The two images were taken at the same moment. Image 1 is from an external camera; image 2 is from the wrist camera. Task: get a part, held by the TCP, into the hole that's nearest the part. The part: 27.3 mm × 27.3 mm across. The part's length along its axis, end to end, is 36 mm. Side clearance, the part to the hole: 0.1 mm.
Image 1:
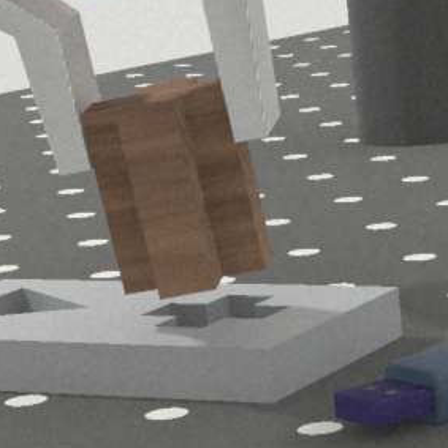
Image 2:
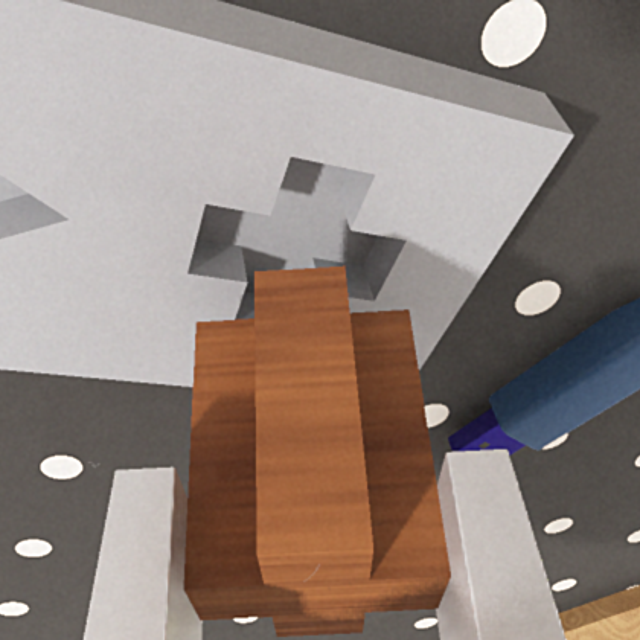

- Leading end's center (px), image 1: x=199, y=274
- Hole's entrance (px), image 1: x=215, y=310
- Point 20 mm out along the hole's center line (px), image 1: x=205, y=209
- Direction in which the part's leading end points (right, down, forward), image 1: [0.20, 0.95, 0.23]
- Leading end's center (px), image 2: x=303, y=342
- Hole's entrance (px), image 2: x=297, y=257
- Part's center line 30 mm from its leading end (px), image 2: x=315, y=551
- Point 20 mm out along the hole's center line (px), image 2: x=324, y=368
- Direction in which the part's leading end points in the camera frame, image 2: [-0.03, -0.85, 0.52]
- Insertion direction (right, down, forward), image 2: [-0.15, -0.80, 0.58]
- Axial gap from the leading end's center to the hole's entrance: 9 mm
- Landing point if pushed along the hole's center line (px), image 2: x=293, y=297
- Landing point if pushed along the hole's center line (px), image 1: x=204, y=319
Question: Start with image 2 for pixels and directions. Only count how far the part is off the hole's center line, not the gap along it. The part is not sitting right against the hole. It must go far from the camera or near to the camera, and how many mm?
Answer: Near to the camera, by 7 mm.
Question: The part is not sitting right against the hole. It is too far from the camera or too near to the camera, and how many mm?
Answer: Too far from the camera, by 7 mm.
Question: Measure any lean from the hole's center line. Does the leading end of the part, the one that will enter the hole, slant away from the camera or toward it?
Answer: toward
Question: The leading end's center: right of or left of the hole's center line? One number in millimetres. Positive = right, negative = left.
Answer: -2
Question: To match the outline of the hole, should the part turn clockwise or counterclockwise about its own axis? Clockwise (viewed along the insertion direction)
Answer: Clockwise
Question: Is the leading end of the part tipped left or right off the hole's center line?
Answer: Right
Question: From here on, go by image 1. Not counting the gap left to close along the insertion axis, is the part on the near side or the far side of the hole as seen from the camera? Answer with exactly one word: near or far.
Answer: near
